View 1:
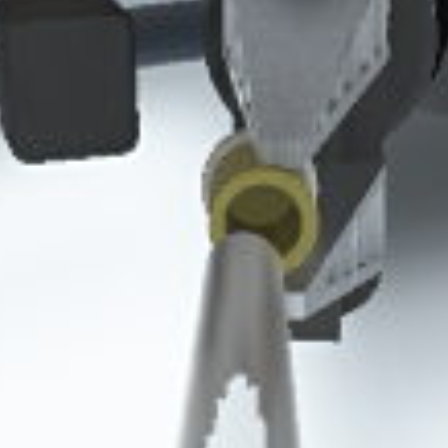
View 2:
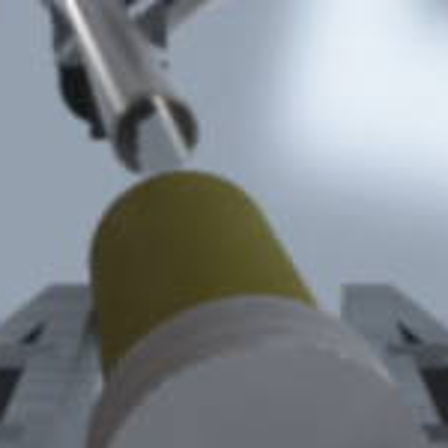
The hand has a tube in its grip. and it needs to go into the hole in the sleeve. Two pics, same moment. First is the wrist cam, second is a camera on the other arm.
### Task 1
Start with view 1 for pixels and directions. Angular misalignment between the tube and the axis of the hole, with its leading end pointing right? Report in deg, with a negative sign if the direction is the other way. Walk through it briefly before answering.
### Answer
Leading end at [242, 271]
50 mm back along its center line: [240, 371]
If it were straight, that would be at [246, 383]
The difference has a component of 6.1 px left
At about 10.65 px/mm, that's 6.1 / 10.65 = 0.6 mm
Its tail end leans asin(0.6 / 50) = 1° that way, so its leading end points right
Answer: 1
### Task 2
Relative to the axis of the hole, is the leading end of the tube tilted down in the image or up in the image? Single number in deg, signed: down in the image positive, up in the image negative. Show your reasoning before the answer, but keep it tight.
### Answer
Leading end at [242, 271]
50 mm back along its center line: [240, 371]
If it were straight, that would be at [246, 383]
The difference has a component of 12.2 px up in the image
At about 10.24 px/mm, that's 12.2 / 10.24 = 1.2 mm
Its tail end leans asin(1.2 / 50) = 1° that way, so its leading end points down in the image
Answer: 1
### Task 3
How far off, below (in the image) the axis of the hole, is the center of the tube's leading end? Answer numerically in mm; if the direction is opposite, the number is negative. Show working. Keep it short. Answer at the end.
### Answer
Leading end at [242, 271], hole at [262, 223]
Gap along the axis ≈ 29.6 mm
Pushed straight in, it lands at [241, 228]
Its miss has a component of 5.4 px down in the image
Scale that way ≈ 6.86 px/mm
Offset = 5.4 / 6.86 = 0.8 mm
Answer: 0.8
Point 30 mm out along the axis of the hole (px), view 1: [267, 266]
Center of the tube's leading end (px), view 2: [155, 135]
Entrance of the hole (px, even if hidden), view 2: [181, 257]
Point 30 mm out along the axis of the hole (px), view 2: [148, 161]
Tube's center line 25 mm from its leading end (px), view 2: [131, 85]
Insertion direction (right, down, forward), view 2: [0.16, 0.24, -0.96]
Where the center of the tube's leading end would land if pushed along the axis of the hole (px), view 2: [189, 223]
